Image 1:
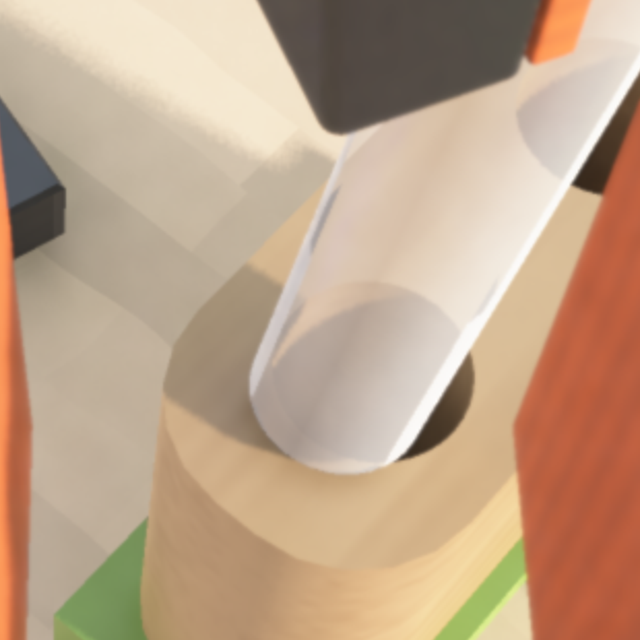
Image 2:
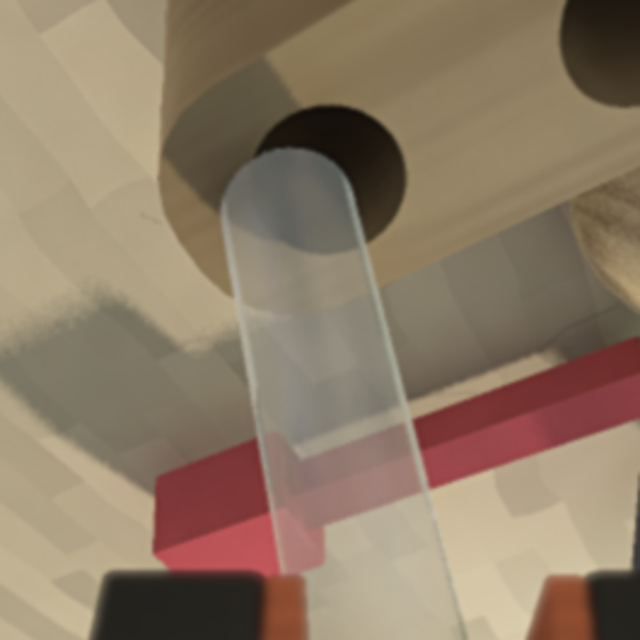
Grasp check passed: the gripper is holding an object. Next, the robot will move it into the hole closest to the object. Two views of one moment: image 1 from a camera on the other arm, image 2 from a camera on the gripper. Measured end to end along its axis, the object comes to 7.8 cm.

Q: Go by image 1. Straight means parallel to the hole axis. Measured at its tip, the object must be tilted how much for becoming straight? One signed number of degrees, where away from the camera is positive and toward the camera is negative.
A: +4.2°
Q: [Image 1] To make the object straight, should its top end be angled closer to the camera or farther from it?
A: It should be angled closer to the camera.
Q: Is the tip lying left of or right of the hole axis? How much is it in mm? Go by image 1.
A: left, 2.1 mm
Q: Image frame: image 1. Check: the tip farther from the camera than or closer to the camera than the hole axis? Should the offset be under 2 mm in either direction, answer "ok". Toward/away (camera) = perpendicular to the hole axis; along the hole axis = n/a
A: closer
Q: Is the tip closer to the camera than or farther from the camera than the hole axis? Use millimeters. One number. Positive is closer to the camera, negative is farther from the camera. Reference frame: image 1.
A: 3.8
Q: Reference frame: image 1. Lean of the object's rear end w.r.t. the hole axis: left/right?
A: right
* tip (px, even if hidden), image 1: (333, 400)
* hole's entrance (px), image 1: (373, 370)
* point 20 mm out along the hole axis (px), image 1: (420, 227)
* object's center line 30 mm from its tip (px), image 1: (457, 157)
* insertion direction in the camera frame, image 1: [-0.04, 0.41, 0.91]
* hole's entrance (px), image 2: (328, 184)
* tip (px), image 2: (286, 207)
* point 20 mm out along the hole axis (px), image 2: (337, 338)
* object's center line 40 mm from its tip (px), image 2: (359, 546)
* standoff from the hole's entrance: 0.8 mm
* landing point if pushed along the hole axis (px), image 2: (286, 201)
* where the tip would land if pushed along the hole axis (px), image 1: (331, 405)
